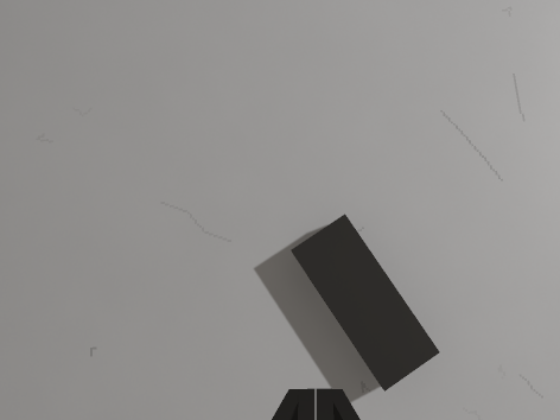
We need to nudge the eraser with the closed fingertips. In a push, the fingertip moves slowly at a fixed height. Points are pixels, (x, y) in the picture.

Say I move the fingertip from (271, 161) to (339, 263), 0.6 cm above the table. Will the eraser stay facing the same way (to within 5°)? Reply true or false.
true
